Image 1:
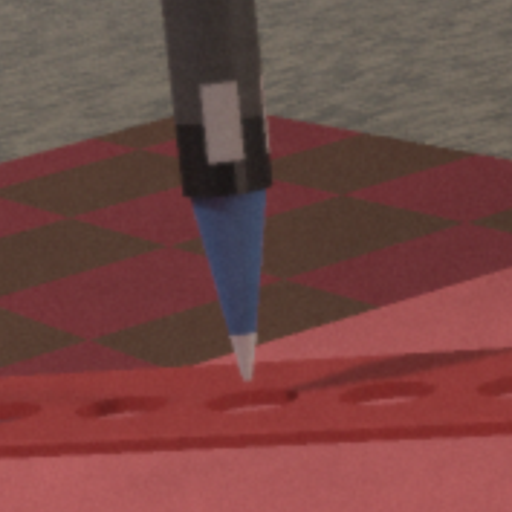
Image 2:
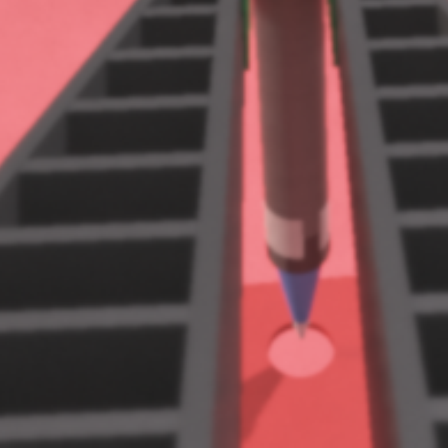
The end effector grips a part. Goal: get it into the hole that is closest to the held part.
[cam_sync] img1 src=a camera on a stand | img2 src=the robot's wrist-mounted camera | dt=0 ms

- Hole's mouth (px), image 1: (251, 400)
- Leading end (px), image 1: (247, 379)
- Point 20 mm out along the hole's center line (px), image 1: (231, 205)
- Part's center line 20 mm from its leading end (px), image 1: (227, 183)
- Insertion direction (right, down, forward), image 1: [0.12, 0.94, 0.31]
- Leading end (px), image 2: (301, 337)
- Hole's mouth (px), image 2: (301, 348)
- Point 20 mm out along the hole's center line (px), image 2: (297, 256)
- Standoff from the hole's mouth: 2.2 mm
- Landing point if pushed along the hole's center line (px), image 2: (302, 347)
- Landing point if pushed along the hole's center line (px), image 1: (249, 400)

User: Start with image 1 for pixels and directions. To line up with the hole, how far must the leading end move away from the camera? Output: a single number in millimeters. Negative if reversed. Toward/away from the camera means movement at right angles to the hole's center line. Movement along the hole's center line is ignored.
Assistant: 0.1
